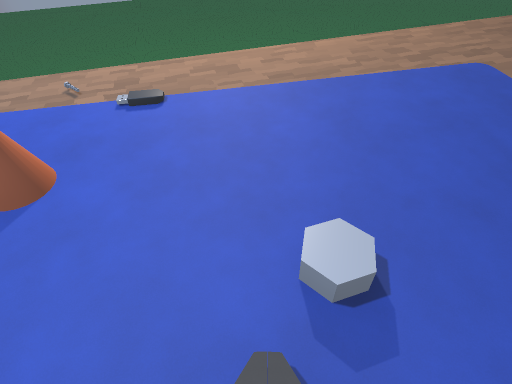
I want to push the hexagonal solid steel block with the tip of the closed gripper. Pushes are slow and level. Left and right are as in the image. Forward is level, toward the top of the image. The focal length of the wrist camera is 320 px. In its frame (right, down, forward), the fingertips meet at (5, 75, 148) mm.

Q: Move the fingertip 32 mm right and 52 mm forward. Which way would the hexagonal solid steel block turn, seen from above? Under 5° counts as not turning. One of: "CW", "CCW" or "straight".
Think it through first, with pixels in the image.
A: The push goes from (267, 355) to (320, 258).
In the image, it goes mostly up.
The center of mass is at (335, 258).
The push's line passes left of the center of mass.
Pushing up, left of the center of mass, turns it clockwise.
Answer: CW
